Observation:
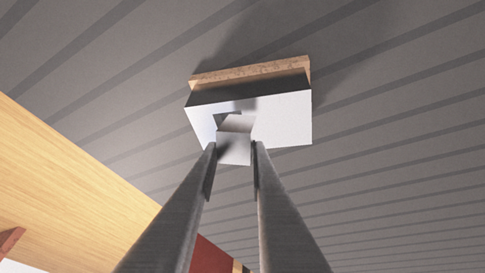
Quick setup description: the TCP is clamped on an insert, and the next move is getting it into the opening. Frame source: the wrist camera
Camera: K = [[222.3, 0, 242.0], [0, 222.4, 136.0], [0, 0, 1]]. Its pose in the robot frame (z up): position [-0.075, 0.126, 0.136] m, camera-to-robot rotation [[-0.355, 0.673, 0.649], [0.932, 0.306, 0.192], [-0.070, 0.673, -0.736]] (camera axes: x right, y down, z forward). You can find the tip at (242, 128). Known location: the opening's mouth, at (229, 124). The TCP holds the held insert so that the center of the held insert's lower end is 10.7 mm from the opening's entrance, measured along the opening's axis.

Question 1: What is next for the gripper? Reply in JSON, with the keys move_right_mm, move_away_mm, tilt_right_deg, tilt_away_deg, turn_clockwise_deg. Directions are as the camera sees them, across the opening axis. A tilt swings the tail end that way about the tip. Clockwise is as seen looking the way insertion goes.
{"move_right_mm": -7.6, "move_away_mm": 7.4, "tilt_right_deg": 8, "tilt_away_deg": 21, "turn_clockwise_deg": -10}
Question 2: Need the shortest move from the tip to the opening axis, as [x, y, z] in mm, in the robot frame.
[9.0, -5.6, 0.0]
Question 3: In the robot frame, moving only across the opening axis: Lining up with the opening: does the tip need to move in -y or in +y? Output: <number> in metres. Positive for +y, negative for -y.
-0.006
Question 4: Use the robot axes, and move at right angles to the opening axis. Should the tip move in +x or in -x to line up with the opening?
+x
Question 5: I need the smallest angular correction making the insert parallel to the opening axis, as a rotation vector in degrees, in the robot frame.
[-12, 18, 0]
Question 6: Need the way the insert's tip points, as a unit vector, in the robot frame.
[0.31, 0.21, -0.93]
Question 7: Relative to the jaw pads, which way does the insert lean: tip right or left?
right
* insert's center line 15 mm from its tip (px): (238, 138)
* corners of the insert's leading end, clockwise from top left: (229, 114), (256, 115), (256, 141), (229, 140)
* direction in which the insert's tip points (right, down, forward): [0.15, -0.35, 0.92]
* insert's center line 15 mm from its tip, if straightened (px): (240, 148)
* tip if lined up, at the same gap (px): (227, 136)
